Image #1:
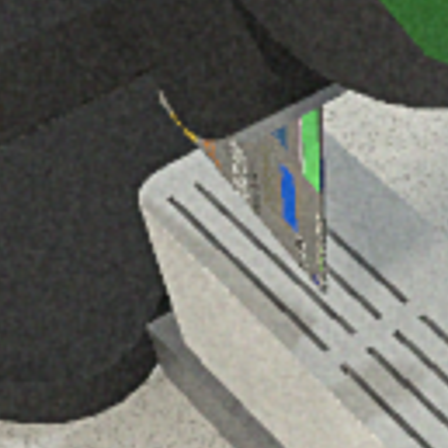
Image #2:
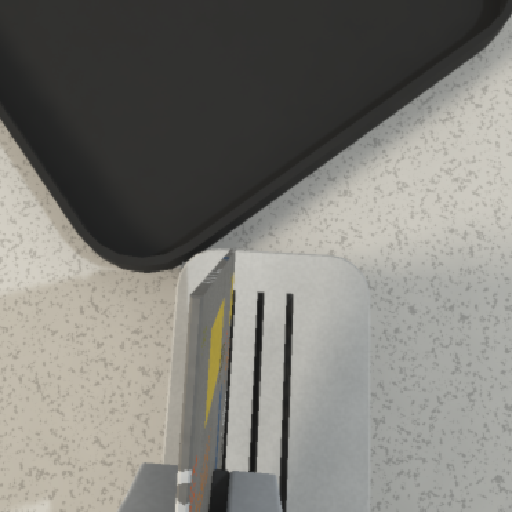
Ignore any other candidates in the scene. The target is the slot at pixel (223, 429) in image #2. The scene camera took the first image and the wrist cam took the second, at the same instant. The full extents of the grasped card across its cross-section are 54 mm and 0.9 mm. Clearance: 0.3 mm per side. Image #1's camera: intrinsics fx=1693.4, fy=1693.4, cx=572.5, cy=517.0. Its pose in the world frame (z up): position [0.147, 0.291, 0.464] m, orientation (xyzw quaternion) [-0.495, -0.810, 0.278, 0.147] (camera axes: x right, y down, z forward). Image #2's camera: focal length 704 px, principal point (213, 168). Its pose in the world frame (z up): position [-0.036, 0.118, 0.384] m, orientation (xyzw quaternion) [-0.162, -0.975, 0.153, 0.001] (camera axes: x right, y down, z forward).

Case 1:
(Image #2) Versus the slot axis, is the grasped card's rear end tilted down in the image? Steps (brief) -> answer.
Tip at (223, 395)
50 mm back along its center line: (205, 502)
If it were straight, that would be at (209, 399)
The difference has a component of 104.2 px down in the image
At about 9.31 px/mm, that's 104.2 / 9.31 = 11.2 mm
Its rear end leans asin(11.2 / 50) = 13° that way, so its tip points up in the image
Answer: yes

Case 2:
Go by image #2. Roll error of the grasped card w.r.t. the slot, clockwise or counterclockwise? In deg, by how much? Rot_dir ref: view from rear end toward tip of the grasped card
1° clockwise

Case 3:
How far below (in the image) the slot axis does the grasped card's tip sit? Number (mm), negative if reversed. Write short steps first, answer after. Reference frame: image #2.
Tip at (223, 395), slot at (223, 429)
Gap along the axis ≈ 11.0 mm
Pushed straight in, it lands at (225, 395)
Its miss has a component of 33.7 px up in the image
Scale that way ≈ 5.34 px/mm
Offset = 33.7 / 5.34 = 6.3 mm
Answer: -6.3
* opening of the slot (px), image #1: (271, 255)
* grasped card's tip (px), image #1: (242, 195)
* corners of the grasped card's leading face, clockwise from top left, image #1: (164, 107), (168, 105), (323, 288), (319, 290)
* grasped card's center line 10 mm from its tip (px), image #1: (238, 161)
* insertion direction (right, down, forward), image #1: [0.04, 0.60, 0.80]
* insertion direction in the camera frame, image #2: [0.05, 0.30, 0.95]
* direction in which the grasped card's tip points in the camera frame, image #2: [0.06, 0.08, 1.00]
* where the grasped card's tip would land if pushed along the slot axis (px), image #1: (253, 238)

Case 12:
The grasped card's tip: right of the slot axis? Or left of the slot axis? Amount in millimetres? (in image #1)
2.6 mm left

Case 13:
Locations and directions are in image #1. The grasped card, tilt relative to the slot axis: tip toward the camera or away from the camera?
away

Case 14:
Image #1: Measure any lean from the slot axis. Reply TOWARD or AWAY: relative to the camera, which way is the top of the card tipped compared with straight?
TOWARD
